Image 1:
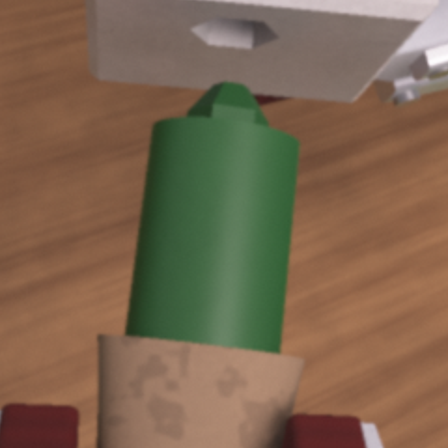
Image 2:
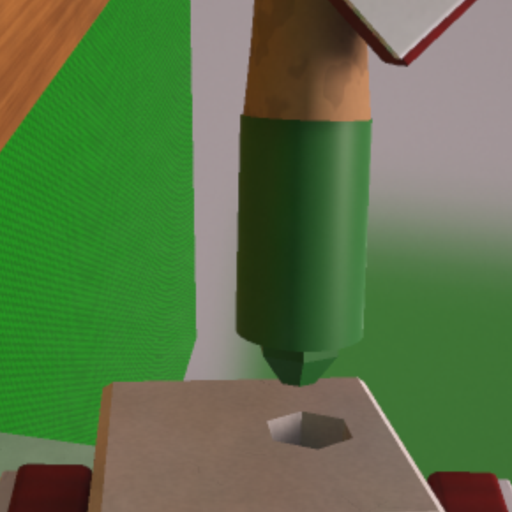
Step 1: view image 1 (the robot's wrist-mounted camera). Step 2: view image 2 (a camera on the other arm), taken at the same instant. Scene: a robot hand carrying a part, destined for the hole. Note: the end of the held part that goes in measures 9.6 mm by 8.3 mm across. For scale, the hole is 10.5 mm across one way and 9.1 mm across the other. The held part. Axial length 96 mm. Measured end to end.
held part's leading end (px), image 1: x=231, y=87
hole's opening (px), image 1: x=235, y=33
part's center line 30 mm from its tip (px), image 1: x=202, y=348
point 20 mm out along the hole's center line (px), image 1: x=225, y=202
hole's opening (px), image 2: x=309, y=429
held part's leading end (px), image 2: x=297, y=380
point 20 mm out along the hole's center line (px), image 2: x=316, y=260
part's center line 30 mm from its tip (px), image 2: x=305, y=115
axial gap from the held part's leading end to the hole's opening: 6.0 mm
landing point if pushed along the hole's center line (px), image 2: x=295, y=430
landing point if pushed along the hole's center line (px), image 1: x=234, y=38
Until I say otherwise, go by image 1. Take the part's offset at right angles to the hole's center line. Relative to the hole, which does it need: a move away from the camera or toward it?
toward
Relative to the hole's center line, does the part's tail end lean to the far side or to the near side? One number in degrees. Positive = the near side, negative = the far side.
0
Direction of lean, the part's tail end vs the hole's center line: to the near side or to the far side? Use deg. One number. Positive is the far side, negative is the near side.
0
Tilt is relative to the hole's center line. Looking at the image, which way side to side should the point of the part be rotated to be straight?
Left
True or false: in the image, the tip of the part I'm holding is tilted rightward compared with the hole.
True
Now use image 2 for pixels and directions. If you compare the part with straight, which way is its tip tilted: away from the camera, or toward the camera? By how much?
Toward the camera, 3 degrees
